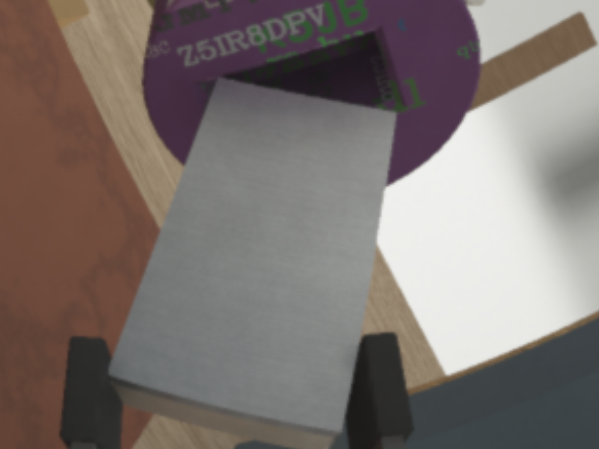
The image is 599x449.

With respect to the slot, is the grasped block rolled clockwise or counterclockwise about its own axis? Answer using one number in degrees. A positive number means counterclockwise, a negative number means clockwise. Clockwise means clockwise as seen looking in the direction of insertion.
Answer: -22

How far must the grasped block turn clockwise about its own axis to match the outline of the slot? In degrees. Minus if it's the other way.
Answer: -22

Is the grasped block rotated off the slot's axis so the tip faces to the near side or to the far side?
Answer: Near side

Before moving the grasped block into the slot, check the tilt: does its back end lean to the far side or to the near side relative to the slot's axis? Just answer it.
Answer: Far side

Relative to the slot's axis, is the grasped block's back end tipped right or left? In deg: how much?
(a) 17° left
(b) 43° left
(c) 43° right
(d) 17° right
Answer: a

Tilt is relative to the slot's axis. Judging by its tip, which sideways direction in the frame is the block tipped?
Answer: Right

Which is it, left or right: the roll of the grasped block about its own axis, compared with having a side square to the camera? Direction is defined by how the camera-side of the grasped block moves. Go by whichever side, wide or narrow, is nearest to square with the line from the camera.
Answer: Left

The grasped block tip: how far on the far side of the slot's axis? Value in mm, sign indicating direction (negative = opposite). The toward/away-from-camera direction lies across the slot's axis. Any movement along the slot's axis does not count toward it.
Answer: 1
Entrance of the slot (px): [300, 97]
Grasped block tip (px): [303, 118]
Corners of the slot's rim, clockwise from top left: [200, 88], [375, 35], [396, 104], [233, 152]
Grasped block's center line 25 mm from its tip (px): [278, 216]
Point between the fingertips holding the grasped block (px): [233, 368]
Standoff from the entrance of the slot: 7 mm
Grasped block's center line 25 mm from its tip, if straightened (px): [314, 202]
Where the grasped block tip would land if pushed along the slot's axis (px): [301, 99]
